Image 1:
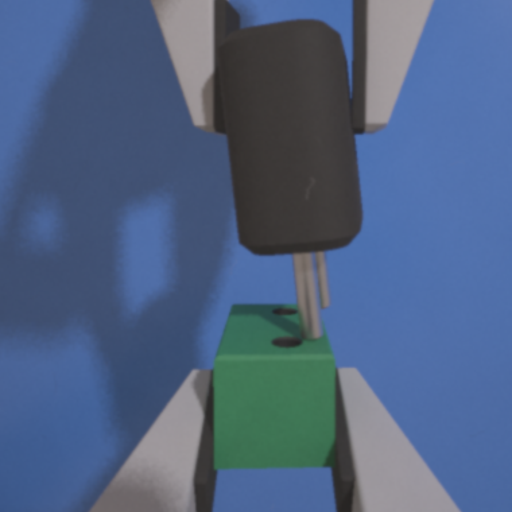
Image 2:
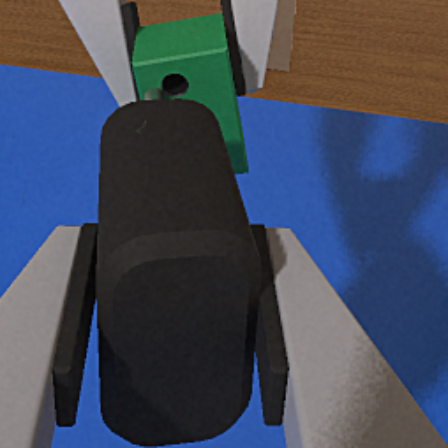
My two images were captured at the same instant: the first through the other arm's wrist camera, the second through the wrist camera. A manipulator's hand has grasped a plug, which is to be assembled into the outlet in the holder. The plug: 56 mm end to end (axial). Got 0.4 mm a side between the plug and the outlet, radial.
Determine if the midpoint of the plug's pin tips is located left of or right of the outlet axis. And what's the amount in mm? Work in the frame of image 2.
6.2 mm left

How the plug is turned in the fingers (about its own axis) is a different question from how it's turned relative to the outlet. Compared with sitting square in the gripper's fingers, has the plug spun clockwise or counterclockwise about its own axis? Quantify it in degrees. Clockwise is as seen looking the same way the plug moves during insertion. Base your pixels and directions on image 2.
0 degrees

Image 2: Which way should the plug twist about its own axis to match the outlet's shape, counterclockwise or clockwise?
counterclockwise

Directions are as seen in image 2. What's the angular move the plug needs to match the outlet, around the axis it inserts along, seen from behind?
12 degrees counterclockwise

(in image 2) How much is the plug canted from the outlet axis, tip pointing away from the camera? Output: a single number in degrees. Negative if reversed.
1

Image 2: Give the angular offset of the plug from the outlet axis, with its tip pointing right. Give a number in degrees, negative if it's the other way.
-6

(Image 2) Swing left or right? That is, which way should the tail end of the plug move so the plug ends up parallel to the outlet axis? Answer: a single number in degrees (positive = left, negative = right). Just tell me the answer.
6

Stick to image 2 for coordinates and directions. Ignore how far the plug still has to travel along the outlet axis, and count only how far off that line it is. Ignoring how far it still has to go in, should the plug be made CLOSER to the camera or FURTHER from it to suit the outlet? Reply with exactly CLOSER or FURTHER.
CLOSER

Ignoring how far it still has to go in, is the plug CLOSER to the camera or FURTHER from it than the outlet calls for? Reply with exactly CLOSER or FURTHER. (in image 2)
FURTHER
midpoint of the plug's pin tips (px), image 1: (317,320)
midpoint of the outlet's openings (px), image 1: (285,325)
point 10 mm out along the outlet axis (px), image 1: (286,276)
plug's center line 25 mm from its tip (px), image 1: (304,201)
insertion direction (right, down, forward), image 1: [0.00, 1.00, 0.04]
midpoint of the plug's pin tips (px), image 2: (154,133)
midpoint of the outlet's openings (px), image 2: (182,122)
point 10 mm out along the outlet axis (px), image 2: (182,149)
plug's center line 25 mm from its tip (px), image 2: (162,207)
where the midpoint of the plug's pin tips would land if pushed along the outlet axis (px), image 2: (154,132)
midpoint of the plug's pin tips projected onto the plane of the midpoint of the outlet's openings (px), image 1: (317,323)

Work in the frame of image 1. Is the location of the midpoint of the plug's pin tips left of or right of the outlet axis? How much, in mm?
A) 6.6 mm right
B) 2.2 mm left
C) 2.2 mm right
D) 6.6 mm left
A

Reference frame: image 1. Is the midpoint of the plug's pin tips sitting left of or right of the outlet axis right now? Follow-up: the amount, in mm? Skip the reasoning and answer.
6.6 mm right
